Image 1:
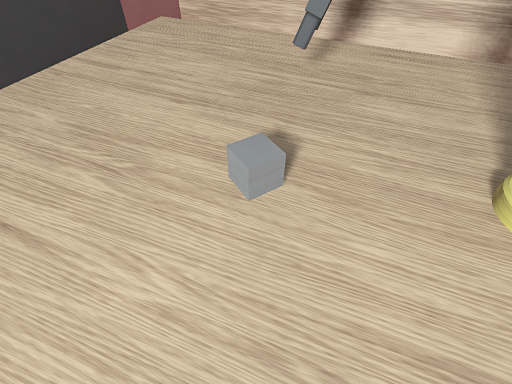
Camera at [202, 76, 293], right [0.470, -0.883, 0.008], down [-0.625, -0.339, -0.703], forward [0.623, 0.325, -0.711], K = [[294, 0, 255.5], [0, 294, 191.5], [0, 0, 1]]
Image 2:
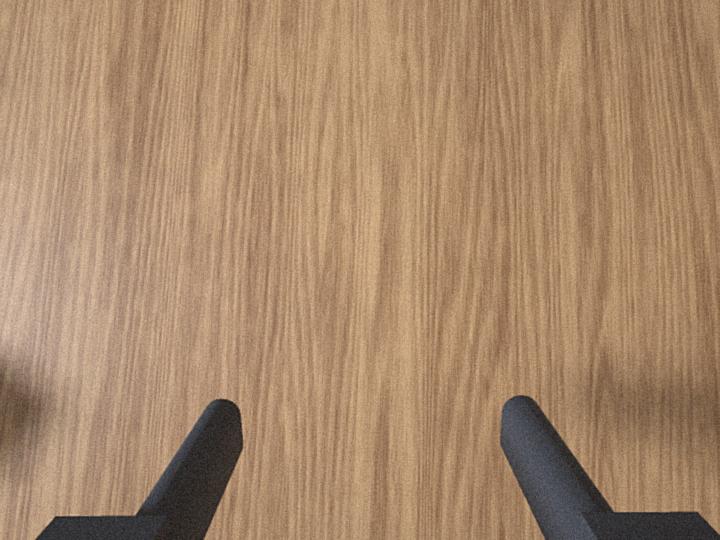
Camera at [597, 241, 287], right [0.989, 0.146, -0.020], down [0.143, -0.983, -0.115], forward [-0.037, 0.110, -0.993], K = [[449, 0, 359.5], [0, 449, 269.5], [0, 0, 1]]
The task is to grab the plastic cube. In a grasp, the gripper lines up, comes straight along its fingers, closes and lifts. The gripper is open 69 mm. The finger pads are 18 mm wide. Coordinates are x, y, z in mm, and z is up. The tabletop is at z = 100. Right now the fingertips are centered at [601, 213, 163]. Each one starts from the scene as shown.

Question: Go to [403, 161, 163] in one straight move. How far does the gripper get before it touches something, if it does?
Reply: All the way

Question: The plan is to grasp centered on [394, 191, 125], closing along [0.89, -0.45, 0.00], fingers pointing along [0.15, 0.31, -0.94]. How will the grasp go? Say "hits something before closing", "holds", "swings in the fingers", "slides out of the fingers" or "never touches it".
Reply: holds

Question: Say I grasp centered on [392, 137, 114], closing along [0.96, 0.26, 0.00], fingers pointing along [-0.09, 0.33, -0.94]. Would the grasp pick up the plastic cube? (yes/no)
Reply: no

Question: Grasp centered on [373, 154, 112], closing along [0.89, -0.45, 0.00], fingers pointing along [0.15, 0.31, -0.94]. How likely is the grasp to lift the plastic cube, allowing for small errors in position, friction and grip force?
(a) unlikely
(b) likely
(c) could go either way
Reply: b

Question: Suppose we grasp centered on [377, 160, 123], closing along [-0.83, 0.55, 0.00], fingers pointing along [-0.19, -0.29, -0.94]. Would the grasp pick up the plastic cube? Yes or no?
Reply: Yes

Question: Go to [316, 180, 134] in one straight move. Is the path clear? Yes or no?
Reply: No

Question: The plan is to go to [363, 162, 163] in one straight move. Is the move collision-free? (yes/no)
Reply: yes

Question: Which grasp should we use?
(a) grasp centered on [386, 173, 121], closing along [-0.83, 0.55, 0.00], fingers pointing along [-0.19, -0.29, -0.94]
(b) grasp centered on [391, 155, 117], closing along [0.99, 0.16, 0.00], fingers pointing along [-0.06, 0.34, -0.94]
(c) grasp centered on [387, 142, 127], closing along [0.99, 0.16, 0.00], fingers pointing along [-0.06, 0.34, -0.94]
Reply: (a)

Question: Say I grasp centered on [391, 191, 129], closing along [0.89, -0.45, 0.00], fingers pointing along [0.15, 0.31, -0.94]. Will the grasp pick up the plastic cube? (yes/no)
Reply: yes

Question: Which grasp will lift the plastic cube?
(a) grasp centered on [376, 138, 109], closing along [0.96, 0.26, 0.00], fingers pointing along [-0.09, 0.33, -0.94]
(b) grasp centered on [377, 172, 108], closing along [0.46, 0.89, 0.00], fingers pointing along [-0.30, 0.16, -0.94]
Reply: (b)
